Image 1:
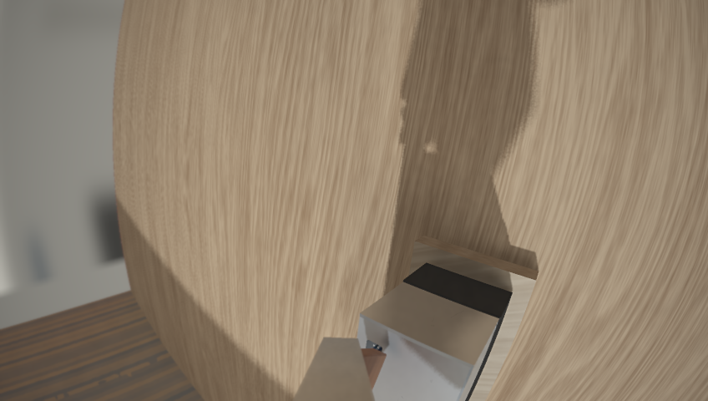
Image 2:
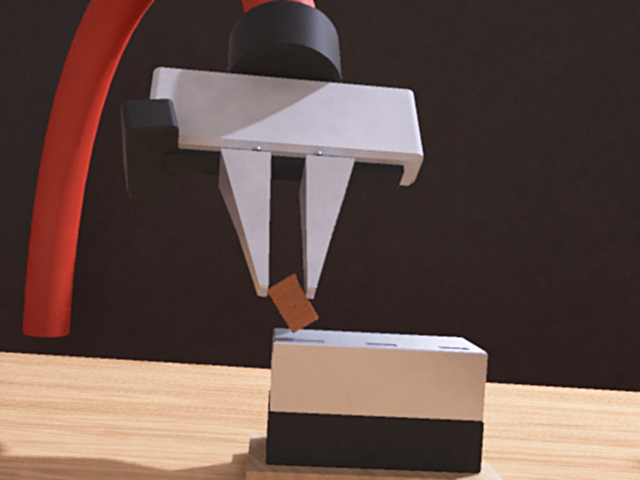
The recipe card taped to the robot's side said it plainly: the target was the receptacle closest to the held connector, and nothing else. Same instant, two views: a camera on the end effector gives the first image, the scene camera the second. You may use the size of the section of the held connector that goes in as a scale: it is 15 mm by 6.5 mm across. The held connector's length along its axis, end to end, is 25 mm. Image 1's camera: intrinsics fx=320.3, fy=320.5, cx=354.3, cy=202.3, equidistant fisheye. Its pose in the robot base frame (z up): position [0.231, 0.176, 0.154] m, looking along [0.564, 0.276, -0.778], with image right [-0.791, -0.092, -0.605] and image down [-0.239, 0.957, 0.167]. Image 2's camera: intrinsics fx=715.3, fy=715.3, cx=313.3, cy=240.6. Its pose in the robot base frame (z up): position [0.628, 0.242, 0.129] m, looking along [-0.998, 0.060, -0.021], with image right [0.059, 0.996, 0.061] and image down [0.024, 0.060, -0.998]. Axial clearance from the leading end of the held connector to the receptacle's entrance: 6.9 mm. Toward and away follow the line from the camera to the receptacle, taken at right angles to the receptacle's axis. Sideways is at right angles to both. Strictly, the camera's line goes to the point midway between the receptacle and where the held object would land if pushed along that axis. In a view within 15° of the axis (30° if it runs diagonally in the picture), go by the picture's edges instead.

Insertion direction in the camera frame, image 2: [-0.06, 1.00, 0.02]
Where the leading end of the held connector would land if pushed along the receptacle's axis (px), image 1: (382, 359)
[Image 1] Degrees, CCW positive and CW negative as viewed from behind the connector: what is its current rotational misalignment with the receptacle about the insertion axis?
4°
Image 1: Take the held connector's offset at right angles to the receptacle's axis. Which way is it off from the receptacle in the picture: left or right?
Right
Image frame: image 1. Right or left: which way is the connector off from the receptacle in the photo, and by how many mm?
Right, 3.3 mm
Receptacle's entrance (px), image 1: (372, 357)
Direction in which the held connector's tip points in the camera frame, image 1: [0.47, 0.39, 0.79]
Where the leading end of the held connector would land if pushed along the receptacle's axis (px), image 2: (304, 338)
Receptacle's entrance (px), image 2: (308, 340)
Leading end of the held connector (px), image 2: (305, 325)
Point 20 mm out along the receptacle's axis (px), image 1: (339, 385)
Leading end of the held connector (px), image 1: (372, 369)
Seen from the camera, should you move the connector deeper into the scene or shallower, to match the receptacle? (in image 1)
Deeper
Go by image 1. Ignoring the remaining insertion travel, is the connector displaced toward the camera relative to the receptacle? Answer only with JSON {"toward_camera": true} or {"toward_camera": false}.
{"toward_camera": true}
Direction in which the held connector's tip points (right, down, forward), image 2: [0.50, 0.87, 0.07]
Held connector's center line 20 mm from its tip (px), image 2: (285, 290)
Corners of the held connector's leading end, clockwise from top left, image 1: (372, 347), (387, 354), (372, 390), (357, 383)
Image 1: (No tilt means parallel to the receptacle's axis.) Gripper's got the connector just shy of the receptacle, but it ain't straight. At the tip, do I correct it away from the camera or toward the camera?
Toward
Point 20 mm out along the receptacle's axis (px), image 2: (311, 300)
